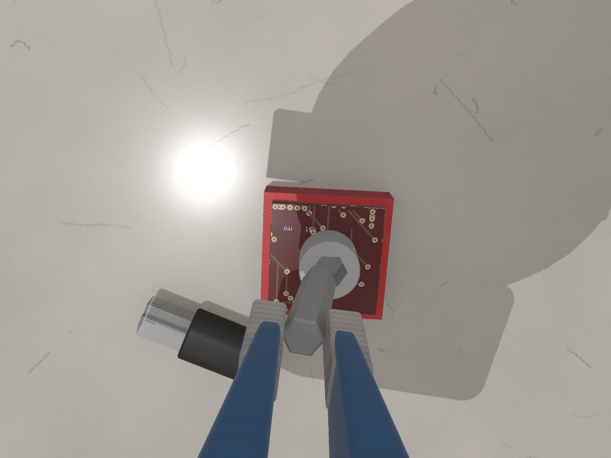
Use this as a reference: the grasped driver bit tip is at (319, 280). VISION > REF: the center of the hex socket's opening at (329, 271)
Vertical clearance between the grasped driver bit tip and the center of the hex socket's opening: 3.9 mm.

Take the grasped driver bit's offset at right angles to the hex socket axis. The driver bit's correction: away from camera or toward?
Toward the camera.
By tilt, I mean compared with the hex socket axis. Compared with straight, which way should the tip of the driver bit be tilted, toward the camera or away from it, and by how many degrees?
Toward the camera, 2.3°
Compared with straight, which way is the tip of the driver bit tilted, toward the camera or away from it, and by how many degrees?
Away from the camera, 2.3°
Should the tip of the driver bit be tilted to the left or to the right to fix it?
The tip should be tilted to the left.
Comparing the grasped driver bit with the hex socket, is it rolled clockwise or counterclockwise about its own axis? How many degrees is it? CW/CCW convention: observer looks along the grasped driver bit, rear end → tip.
Clockwise, 4.6°
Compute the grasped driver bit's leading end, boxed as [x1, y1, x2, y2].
[305, 267, 333, 293]
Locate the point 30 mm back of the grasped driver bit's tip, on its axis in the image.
(306, 325)
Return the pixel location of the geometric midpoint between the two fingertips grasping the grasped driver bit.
(304, 325)
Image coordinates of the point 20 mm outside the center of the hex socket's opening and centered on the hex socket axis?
(332, 299)
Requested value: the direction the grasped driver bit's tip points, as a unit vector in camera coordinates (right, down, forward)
[0.12, -0.24, 0.96]
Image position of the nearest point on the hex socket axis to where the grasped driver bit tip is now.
(330, 276)
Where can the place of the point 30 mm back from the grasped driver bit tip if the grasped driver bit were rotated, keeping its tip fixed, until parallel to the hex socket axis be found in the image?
(322, 329)
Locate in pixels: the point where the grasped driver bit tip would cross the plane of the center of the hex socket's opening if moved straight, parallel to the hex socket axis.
(319, 275)
